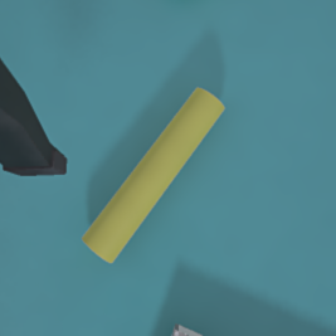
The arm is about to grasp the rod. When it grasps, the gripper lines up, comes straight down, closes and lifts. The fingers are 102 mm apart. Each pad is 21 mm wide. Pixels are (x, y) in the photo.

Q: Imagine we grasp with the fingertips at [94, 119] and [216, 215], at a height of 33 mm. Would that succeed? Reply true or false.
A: false
